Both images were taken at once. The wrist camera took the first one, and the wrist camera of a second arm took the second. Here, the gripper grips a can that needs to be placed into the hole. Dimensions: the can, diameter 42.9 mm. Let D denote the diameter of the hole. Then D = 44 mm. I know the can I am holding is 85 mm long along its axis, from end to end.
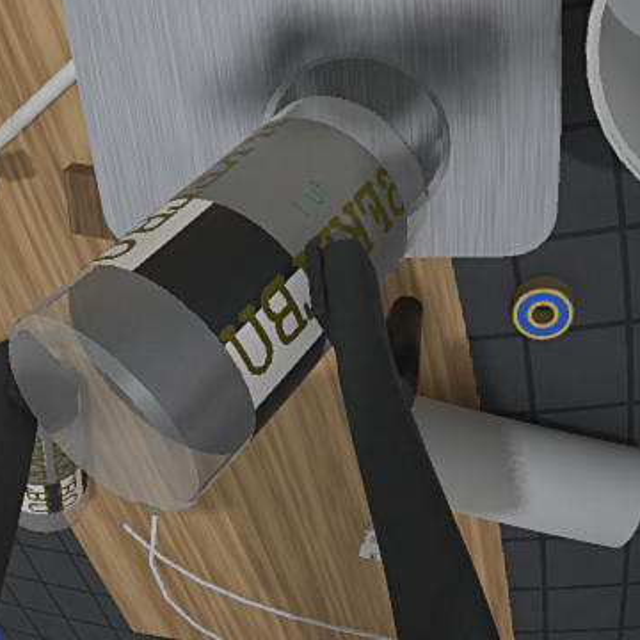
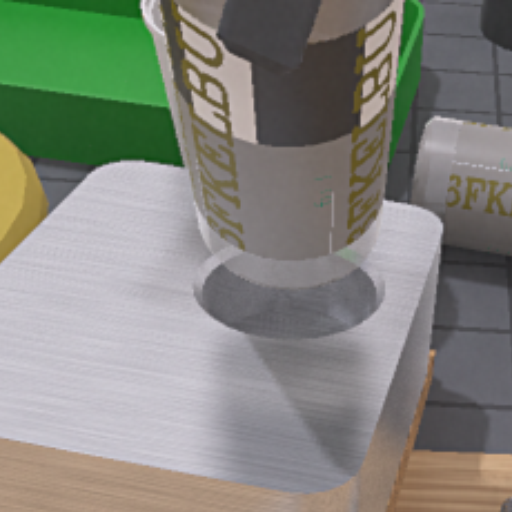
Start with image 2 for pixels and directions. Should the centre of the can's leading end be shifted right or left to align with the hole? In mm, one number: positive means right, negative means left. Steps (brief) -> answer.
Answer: Leading end at (290, 218), hole at (290, 284)
Gap along the axis ≈ 17.7 mm
Pushed straight in, it lands at (291, 284)
Its miss has a component of 1.7 px right
Scale that way ≈ 4.01 px/mm
Offset = 1.7 / 4.01 = 0.4 mm
So: -0.4
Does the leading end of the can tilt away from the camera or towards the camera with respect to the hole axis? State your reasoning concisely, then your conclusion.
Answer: If it were straight, the can would be seen about 62° from end-on
It's seen about 39° from end-on
Its back end leans 62 - 39 = 23° towards the camera, so its leading end points away from the camera
So: Away
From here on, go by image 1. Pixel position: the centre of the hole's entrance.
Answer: (355, 144)
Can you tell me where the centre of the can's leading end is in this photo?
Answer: (347, 177)
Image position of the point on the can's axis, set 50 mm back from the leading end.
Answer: (217, 306)
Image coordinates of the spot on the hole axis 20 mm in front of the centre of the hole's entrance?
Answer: (345, 179)
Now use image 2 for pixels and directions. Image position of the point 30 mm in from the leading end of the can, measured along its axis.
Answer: (287, 121)
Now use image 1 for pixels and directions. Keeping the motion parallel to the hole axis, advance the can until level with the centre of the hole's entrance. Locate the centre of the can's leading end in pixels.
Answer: (355, 146)
